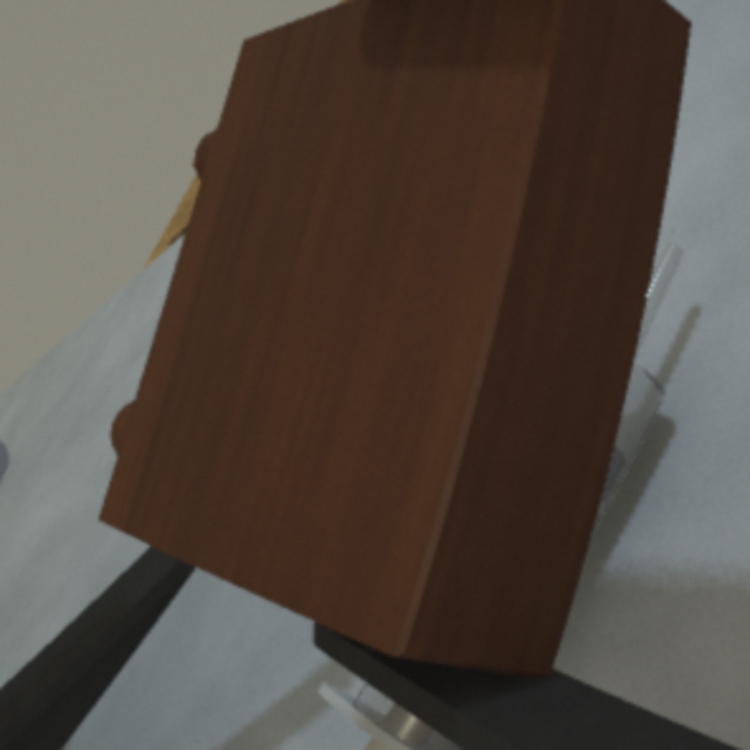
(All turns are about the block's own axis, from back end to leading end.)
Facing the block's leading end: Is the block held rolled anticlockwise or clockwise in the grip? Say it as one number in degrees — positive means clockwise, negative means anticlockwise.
-18
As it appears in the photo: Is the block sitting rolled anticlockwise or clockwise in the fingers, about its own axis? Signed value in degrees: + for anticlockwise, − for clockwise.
-18
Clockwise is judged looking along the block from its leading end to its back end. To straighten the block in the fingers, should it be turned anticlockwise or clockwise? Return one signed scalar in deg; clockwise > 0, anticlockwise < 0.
+18
